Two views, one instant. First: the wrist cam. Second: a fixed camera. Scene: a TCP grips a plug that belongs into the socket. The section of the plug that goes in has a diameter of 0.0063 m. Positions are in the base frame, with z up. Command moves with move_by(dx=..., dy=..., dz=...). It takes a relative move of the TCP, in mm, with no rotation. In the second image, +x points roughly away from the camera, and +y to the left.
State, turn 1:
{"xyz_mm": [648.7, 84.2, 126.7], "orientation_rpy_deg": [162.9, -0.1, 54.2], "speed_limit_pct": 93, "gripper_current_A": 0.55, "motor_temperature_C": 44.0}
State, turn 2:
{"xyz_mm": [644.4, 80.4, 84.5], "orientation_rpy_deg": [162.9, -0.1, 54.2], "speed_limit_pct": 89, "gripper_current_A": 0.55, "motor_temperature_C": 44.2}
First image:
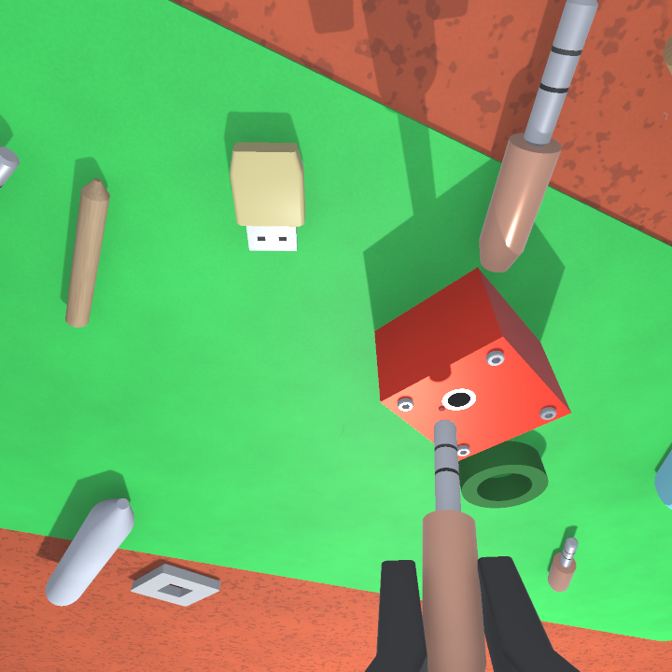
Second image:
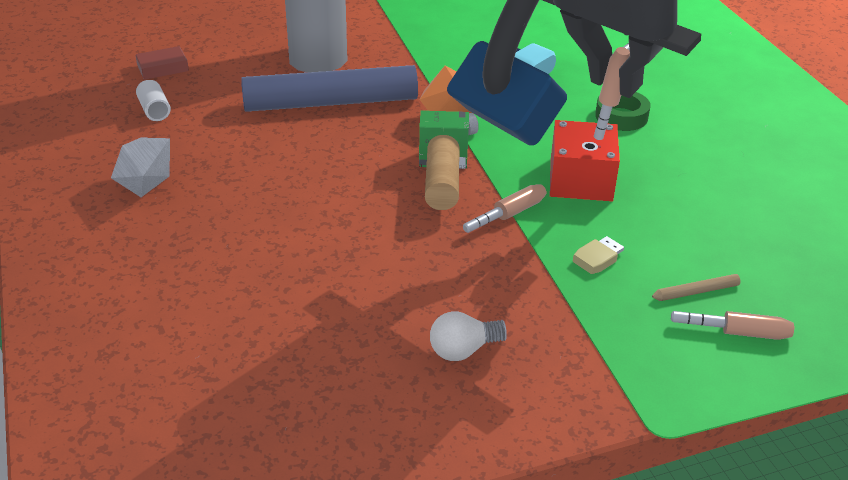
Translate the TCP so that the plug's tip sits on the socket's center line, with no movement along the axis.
move_by(dx=4.2, dy=4.2, dz=0.0)
